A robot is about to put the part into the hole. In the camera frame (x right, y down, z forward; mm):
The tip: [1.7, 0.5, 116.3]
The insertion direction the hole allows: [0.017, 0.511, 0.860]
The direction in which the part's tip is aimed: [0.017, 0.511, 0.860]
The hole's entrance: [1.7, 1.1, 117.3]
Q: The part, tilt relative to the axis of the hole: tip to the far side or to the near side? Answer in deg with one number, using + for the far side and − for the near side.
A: 0
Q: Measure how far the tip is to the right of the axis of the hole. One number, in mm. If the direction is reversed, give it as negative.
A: 0.0
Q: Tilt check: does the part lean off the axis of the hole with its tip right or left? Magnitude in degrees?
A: 0°
